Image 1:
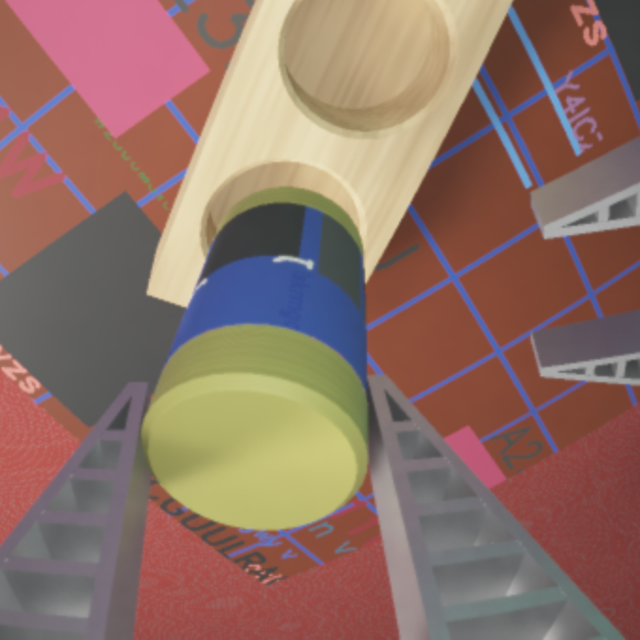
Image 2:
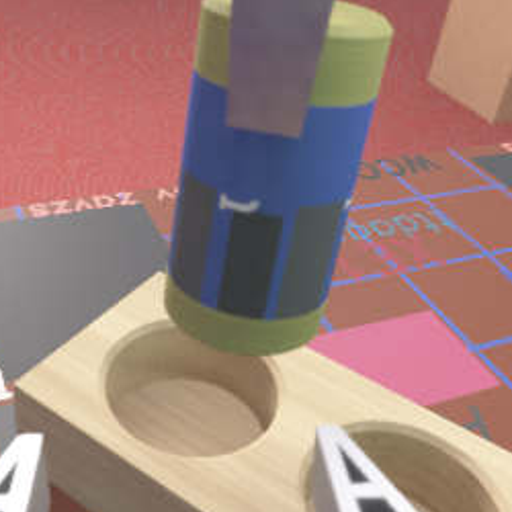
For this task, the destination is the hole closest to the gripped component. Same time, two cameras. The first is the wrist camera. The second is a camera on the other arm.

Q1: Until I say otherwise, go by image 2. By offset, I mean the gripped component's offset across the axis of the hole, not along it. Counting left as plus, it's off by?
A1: -10 mm
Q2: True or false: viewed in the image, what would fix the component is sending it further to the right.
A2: False
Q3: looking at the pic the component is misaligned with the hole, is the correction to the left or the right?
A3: to the left
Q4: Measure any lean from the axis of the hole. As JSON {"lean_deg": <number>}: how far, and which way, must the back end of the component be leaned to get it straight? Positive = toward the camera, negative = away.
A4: {"lean_deg": 8}
